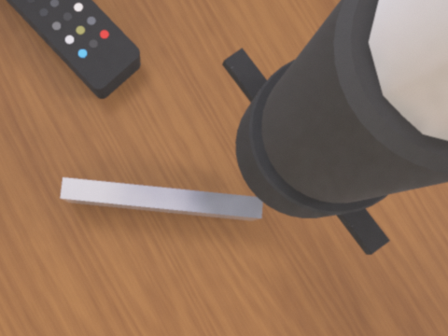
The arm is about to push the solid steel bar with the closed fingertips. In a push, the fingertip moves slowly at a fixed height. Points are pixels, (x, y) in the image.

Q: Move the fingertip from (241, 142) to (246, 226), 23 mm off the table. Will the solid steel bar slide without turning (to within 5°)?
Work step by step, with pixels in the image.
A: In the image, it goes mostly down.
The center of mass is at (161, 200).
The push's line passes right of the center of mass.
Pushing down, right of the center of mass, turns it clockwise.
Answer: No.
